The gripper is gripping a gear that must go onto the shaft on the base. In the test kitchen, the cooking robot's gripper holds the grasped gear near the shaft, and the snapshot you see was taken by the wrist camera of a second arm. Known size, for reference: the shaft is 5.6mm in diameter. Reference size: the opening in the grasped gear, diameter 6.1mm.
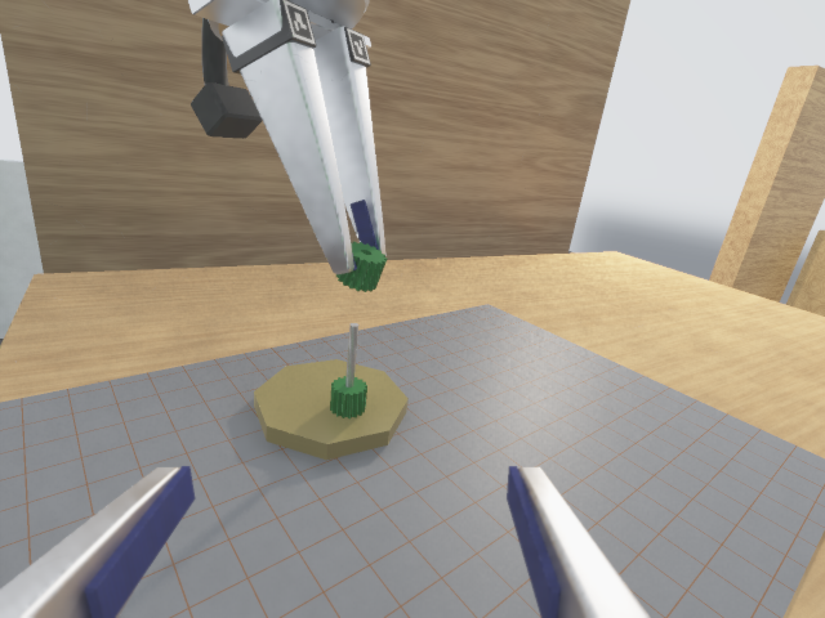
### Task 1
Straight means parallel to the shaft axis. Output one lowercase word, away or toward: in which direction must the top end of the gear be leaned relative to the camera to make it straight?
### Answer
away

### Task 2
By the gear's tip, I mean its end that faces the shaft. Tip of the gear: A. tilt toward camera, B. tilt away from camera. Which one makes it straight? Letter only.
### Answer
A

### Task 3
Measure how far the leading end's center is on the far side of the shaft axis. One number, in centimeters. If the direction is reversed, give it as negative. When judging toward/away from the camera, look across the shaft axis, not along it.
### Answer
-1.99

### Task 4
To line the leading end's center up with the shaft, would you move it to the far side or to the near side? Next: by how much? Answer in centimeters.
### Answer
1.99 cm to the far side

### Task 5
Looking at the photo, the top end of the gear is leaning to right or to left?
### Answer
right

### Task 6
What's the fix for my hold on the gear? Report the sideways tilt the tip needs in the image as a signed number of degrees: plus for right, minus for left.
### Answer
14°

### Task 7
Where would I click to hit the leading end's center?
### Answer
(356, 280)

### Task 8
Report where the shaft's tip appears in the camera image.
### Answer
(354, 324)

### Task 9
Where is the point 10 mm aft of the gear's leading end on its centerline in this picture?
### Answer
(361, 265)

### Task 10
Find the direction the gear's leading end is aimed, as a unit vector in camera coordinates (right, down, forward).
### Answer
[-0.36, 0.81, 0.45]

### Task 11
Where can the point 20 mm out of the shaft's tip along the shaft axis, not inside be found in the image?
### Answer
(356, 295)

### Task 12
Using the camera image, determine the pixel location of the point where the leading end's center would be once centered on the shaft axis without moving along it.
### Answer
(358, 270)

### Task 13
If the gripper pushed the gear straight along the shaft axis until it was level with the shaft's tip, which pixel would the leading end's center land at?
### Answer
(351, 338)

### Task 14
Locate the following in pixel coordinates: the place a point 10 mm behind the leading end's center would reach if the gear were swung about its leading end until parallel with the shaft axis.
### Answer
(357, 263)
